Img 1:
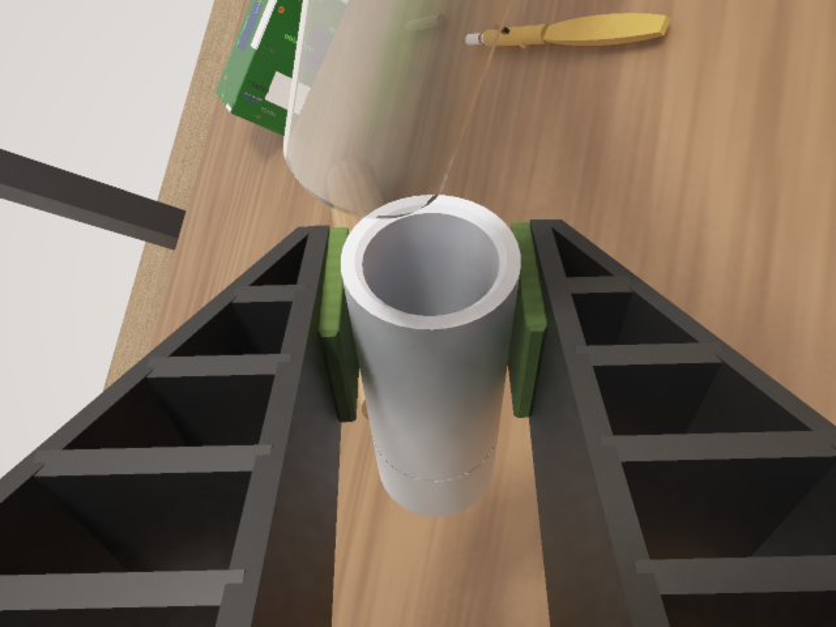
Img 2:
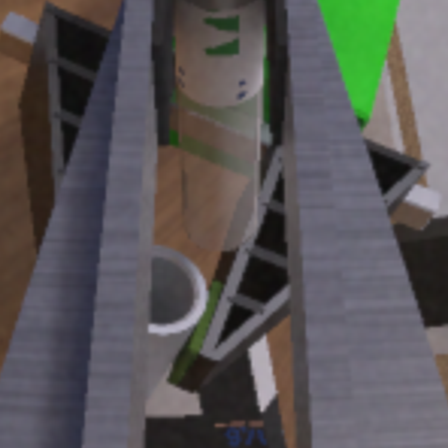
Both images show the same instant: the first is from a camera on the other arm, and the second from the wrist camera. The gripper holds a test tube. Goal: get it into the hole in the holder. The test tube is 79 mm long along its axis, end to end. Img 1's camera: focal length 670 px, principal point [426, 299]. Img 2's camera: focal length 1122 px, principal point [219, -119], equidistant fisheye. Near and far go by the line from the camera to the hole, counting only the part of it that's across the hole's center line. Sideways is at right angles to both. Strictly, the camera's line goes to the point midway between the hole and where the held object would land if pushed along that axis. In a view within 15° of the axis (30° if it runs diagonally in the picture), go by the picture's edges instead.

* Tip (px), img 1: [364, 168]
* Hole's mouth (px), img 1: [430, 256]
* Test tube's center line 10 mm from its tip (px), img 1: [392, 56]
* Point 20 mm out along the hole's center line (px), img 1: [426, 96]
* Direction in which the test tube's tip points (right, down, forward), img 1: [-0.27, 0.64, 0.72]
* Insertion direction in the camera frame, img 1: [0.02, 0.62, 0.78]
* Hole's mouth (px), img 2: [157, 288]
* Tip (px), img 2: [219, 224]
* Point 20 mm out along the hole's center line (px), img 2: [186, 233]
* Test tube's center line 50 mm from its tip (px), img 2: [219, 23]
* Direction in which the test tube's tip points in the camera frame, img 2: [0.00, 0.80, 0.60]
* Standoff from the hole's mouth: 18 mm
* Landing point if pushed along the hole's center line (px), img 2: [192, 273]
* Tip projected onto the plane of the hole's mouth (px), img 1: [380, 303]
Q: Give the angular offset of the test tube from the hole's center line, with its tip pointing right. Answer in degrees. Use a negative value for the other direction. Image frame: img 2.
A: 16.3
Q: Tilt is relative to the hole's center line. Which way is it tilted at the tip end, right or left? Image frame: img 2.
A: right
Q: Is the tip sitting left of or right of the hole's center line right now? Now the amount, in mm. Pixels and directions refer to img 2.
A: Right, 4 mm
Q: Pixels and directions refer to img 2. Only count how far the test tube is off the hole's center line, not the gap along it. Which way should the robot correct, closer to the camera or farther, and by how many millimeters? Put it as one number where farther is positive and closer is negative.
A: -7 mm
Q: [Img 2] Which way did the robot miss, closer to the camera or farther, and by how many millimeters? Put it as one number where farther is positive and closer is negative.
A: +7 mm
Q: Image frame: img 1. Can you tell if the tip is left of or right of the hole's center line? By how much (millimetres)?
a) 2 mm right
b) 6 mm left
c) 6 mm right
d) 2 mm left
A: b
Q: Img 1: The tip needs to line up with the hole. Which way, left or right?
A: Right
